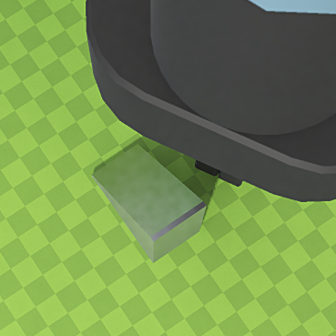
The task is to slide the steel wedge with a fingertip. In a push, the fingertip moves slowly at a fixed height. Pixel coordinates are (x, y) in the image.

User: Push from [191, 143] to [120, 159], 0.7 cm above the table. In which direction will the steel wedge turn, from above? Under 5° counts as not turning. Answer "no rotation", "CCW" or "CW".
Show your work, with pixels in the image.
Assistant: In the image, it goes mostly left.
The center of mass is at [154, 207]. Projected to the push's height, it's at [154, 212].
The push's line passes above the center of mass.
Pushing left, above the center of mass, turns it counterclockwise.
Answer: CCW
